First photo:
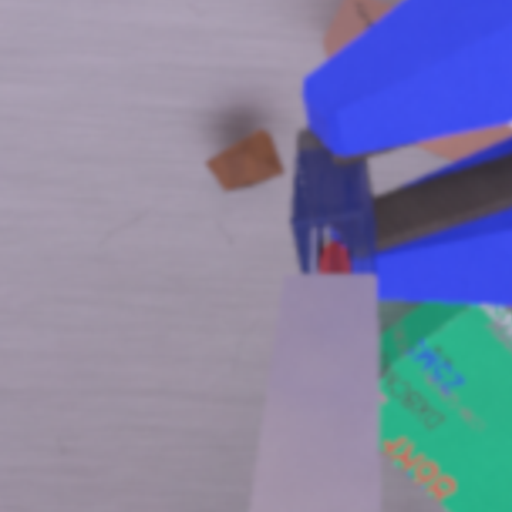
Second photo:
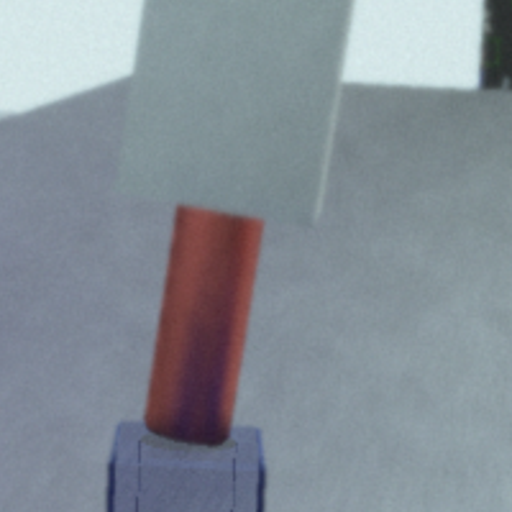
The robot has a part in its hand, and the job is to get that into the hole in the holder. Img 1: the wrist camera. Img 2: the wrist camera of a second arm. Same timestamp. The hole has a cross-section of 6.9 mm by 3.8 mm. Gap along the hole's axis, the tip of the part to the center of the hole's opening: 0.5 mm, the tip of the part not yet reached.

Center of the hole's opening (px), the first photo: (334,261)
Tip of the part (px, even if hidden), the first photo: (335,266)
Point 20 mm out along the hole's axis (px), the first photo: (332,368)
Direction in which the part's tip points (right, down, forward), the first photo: [0.03, -0.32, 0.95]
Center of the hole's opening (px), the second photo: (188,441)
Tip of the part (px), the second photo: (185,435)
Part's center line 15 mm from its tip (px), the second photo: (217,230)
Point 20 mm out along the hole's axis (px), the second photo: (200,164)
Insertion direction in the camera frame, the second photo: [-0.04, 1.00, 0.07]
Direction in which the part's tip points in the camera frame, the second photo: [-0.15, 0.99, 0.08]
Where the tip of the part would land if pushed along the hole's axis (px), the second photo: (184,441)
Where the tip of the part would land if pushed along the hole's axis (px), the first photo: (335,263)
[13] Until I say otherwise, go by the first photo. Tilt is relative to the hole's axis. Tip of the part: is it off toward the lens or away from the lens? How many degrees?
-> Away from the lens, 6.2°
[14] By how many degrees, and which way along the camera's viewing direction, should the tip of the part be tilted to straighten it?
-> 6.2° toward the camera
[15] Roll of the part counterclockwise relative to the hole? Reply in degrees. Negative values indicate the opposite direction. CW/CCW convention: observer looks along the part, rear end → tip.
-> -9.5
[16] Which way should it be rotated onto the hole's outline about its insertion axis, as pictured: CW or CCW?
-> CCW
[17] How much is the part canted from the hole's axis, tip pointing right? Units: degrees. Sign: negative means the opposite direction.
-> 0.9
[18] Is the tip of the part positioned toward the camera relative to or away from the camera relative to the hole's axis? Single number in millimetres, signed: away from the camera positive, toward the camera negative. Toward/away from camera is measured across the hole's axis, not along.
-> 0
